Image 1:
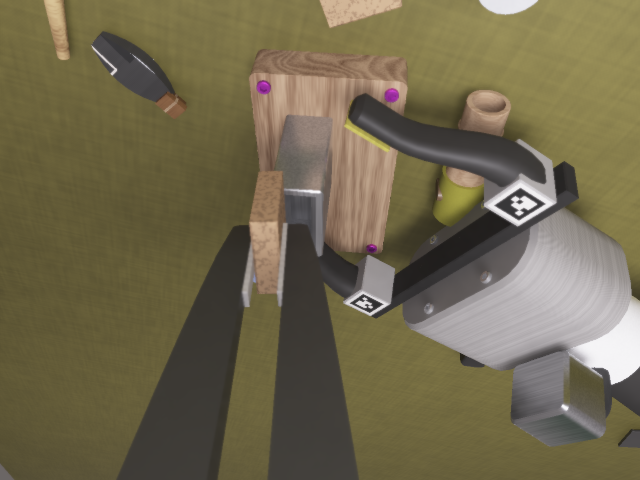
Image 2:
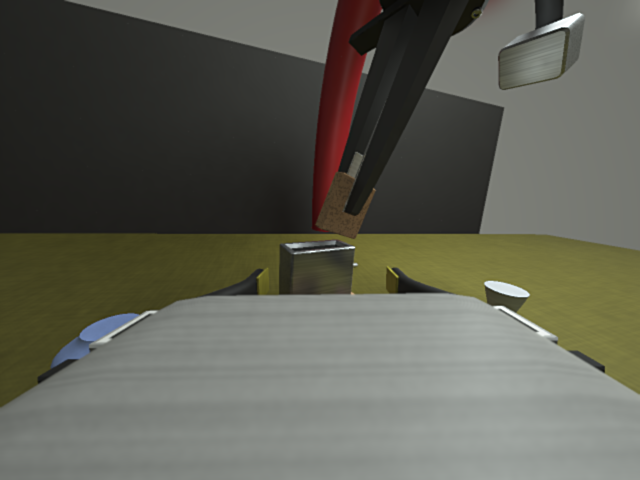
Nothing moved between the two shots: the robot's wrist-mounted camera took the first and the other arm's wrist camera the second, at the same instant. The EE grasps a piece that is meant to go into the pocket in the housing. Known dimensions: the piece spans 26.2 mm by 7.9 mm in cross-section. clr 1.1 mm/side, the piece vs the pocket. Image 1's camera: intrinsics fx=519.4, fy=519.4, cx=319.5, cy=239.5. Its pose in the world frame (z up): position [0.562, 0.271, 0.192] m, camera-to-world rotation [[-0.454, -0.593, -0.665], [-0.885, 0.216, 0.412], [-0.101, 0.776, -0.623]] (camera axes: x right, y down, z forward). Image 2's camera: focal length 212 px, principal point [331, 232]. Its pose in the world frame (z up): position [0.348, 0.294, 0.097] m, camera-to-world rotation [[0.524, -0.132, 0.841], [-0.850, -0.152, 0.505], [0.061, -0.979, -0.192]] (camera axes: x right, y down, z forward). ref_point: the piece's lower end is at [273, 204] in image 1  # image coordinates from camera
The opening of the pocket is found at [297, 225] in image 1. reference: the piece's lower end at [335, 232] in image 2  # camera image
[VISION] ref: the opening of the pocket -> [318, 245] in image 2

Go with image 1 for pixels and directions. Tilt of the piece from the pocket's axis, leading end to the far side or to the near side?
Far side
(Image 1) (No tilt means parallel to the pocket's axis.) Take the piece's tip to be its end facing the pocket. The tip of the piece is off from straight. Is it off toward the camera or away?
away
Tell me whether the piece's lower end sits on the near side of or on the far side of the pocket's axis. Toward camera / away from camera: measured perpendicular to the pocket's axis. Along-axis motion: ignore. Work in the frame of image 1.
Near side
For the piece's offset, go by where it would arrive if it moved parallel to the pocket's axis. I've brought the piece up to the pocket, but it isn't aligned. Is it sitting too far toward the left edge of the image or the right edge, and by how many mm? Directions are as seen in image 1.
The left edge, 10 mm
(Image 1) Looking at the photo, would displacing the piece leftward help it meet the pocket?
No
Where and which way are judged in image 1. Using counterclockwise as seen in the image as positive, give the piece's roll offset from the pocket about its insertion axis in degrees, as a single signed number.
2
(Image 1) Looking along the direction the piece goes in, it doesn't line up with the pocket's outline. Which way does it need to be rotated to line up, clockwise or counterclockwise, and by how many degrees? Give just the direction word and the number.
clockwise 2
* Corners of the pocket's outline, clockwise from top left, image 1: [282, 198], [310, 200], [311, 249], [286, 247]
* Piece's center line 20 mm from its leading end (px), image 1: [269, 236]
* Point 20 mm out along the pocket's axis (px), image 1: [290, 268]
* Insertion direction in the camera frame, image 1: [0.10, -0.78, 0.62]
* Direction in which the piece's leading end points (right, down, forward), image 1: [-0.01, -0.56, 0.83]
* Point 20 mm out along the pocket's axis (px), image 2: [319, 208]
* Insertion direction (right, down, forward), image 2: [-0.06, 0.98, 0.19]
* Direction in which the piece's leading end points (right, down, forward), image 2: [-0.37, 0.92, 0.12]
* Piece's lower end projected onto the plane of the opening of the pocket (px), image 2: [335, 240]
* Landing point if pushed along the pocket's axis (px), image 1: [275, 194]
